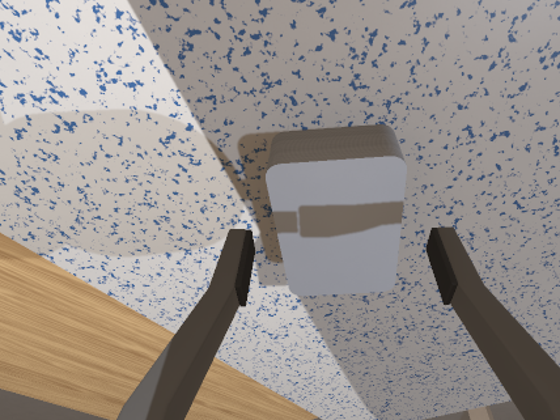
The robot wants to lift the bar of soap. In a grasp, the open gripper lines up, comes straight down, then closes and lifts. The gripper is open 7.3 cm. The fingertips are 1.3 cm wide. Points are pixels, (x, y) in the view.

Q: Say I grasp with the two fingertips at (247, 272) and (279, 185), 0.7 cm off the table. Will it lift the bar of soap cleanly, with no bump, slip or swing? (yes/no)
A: no
